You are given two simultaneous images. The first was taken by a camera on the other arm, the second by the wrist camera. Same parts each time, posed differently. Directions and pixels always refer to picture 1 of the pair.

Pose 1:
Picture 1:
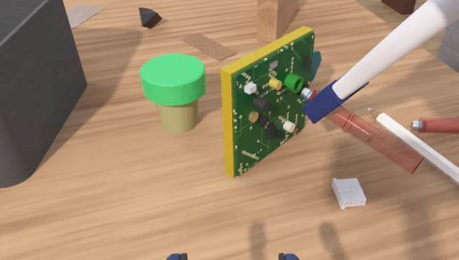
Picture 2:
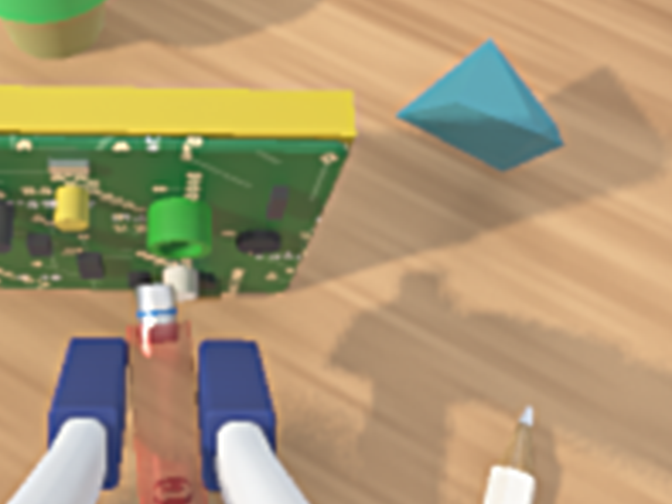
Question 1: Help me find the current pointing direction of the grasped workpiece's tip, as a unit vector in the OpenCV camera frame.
[-0.79, -0.57, 0.22]

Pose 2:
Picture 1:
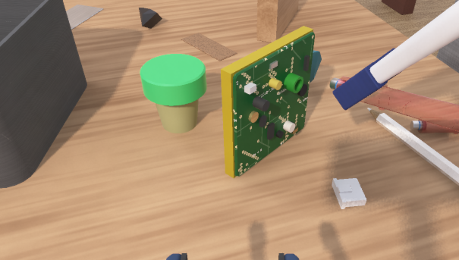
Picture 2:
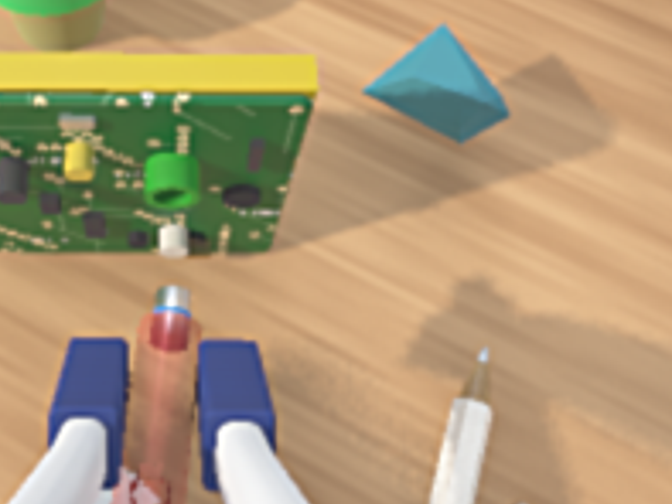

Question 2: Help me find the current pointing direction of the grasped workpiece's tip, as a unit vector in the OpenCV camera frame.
[-0.67, -0.36, 0.65]

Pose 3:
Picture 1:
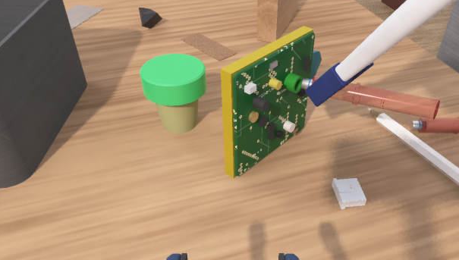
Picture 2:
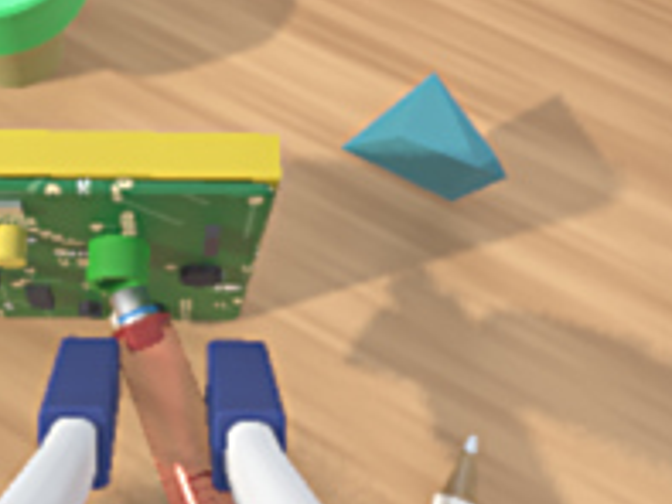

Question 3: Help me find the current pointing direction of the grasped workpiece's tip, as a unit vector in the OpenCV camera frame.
[-0.94, -0.24, 0.22]

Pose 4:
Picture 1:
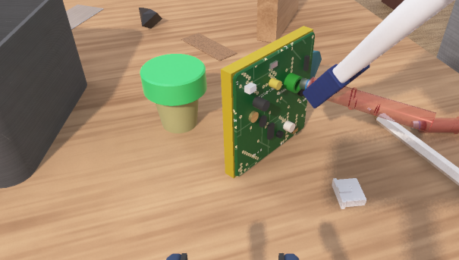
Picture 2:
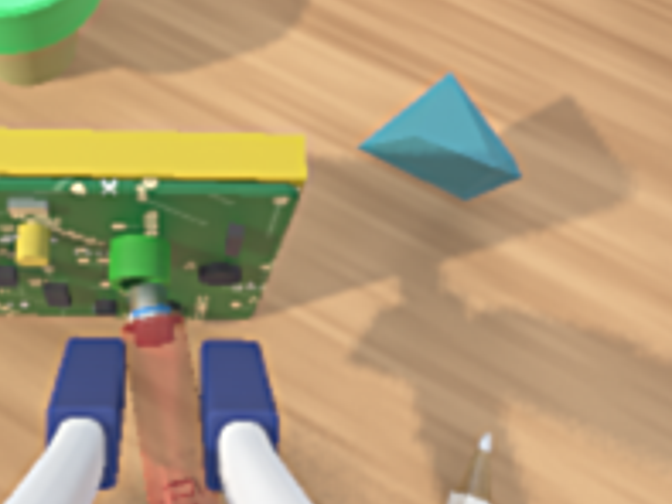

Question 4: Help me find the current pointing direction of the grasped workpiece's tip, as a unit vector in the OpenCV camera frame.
[-0.87, -0.35, 0.35]
